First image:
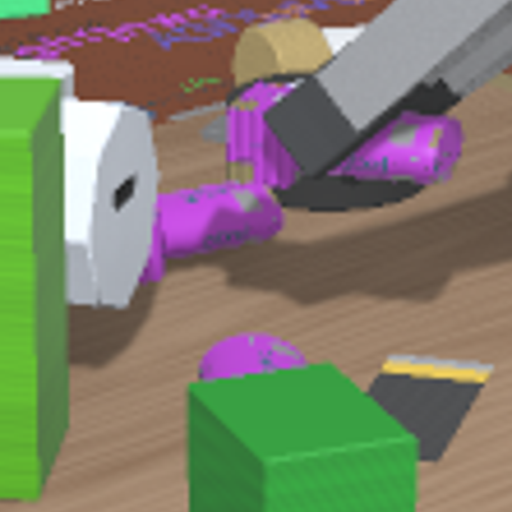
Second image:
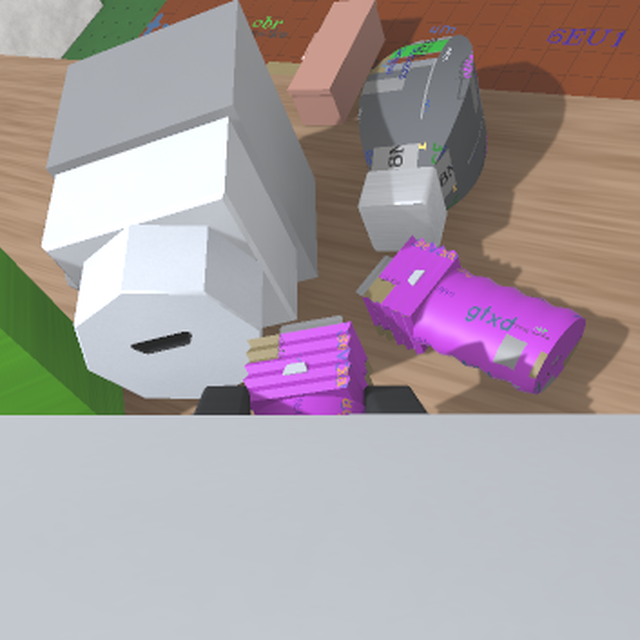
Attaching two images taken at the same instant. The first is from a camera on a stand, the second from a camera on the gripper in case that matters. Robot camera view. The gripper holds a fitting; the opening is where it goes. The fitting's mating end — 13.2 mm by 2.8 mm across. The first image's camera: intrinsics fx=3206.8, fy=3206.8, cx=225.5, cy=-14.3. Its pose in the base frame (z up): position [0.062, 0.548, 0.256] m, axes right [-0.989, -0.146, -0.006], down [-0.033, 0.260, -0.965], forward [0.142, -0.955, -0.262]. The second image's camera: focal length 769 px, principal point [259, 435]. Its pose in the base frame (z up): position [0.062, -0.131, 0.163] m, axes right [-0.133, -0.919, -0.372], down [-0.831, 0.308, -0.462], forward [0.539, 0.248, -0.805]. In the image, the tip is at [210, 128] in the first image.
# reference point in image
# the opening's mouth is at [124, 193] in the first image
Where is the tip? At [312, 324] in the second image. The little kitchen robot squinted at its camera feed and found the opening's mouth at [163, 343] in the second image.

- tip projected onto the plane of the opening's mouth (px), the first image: [179, 125]
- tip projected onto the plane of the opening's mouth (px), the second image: [312, 297]
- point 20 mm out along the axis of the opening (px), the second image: [156, 419]

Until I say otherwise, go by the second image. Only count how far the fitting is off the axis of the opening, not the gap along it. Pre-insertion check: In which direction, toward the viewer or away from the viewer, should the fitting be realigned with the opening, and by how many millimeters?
Away from the viewer, 18.6 mm

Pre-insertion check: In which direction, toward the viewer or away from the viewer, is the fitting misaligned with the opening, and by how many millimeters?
Toward the viewer, 18.6 mm

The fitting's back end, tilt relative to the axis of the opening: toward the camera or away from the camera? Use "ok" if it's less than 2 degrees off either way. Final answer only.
ok
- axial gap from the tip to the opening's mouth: 7.1 mm

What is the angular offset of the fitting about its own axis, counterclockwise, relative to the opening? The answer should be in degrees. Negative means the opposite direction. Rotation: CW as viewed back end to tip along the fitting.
-0.5
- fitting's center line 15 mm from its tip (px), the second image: [310, 386]
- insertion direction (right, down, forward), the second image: [0.01, -0.87, 0.49]
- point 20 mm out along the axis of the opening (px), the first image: [215, 202]

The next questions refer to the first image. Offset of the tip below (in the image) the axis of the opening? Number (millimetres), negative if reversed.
-15.4

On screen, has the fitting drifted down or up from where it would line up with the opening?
Up
